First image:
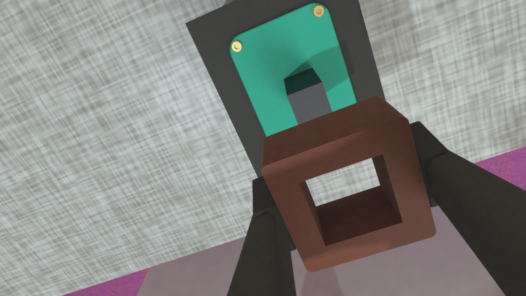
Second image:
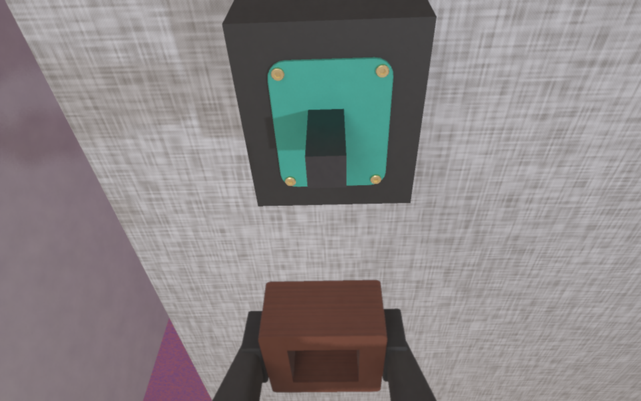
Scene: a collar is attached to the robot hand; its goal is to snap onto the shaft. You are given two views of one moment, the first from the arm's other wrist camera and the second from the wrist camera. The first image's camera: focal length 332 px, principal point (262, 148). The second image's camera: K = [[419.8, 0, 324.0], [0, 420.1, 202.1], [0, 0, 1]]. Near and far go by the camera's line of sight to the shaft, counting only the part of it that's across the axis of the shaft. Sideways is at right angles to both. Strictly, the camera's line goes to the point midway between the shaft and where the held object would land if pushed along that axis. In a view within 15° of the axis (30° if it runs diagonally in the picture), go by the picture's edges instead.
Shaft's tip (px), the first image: (310, 105)
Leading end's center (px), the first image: (337, 168)
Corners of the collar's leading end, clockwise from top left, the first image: (260, 138), (380, 93), (409, 196), (301, 230)
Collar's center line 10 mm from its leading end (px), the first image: (344, 185)
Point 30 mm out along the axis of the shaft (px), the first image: (318, 126)
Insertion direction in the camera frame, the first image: [0.02, -0.40, 0.92]
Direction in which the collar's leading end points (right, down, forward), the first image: [0.02, -0.40, 0.92]
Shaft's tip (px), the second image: (326, 172)
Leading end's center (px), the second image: (324, 312)
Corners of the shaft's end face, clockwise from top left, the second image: (304, 156), (346, 155), (346, 187), (307, 188)
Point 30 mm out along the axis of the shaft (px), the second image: (326, 219)
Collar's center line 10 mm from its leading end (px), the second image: (324, 340)
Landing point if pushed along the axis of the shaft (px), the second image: (325, 175)
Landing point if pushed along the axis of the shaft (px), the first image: (310, 102)
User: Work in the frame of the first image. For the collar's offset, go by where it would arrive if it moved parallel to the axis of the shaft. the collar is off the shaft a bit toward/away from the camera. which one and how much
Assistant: toward, 2 mm
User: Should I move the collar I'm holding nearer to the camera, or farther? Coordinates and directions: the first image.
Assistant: I should move it farther.
